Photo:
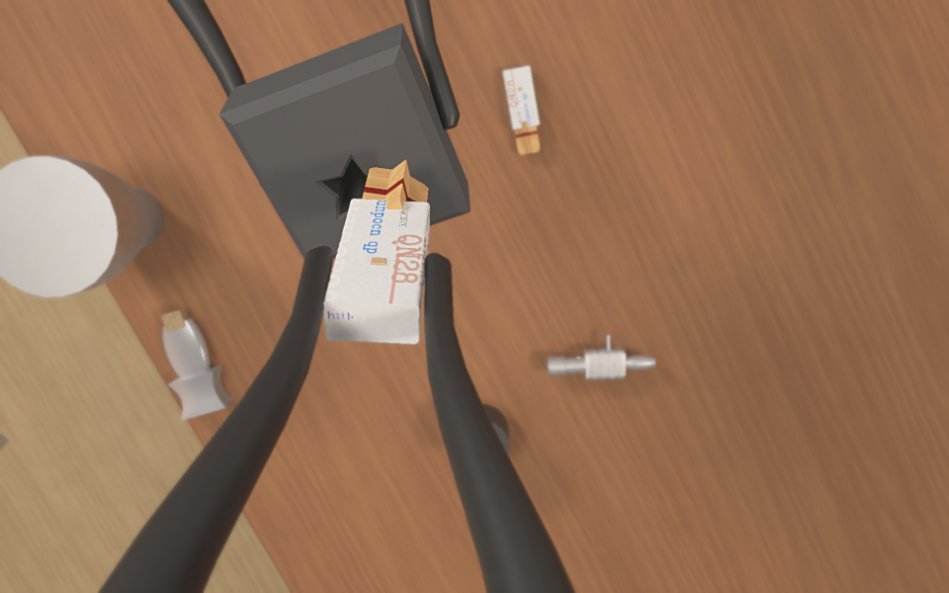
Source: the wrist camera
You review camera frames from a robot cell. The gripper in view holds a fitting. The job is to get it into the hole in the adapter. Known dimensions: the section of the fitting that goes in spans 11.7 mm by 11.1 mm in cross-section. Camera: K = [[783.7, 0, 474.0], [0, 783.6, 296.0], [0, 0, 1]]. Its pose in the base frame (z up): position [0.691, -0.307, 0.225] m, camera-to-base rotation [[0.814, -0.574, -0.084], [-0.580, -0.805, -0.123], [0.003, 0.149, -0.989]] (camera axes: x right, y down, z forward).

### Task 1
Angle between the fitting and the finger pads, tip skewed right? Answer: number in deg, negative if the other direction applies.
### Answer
3

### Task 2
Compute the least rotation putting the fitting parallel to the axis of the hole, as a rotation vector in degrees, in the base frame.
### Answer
[1, 3, 1]

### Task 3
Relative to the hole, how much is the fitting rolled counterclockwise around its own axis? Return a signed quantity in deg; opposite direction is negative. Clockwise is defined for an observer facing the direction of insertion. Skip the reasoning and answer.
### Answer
-23

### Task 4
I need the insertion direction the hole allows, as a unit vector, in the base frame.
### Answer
[0.23, 0.39, -0.89]

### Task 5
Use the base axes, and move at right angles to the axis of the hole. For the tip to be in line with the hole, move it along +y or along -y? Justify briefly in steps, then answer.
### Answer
Move right ≈ -7.8 mm, along [0.72, -0.68, -0.12]
Move farther from the camera ≈ 6.9 mm, along [-0.65, -0.62, -0.44]
y: -7.8 × -0.68 + 6.9 × -0.62 = 1.0 mm
=> +y

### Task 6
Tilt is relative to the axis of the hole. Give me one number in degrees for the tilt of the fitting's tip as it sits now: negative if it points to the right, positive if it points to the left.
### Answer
-3°

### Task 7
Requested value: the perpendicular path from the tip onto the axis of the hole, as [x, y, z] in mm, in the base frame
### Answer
[-10.2, 1.0, -2.1]

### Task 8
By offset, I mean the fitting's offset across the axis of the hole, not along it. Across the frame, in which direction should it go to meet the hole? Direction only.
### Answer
left

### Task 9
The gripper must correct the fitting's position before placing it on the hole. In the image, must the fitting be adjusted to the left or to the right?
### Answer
To the left

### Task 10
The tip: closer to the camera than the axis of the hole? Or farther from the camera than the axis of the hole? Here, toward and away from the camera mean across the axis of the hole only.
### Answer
closer

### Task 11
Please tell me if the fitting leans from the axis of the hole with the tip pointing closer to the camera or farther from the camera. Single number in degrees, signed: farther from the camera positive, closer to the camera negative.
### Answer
-2

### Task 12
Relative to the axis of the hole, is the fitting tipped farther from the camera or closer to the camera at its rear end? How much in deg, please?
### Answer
2° farther
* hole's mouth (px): (355, 191)
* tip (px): (397, 182)
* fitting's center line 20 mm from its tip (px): (386, 238)
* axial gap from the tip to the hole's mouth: 7.4 mm
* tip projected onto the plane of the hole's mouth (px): (398, 165)
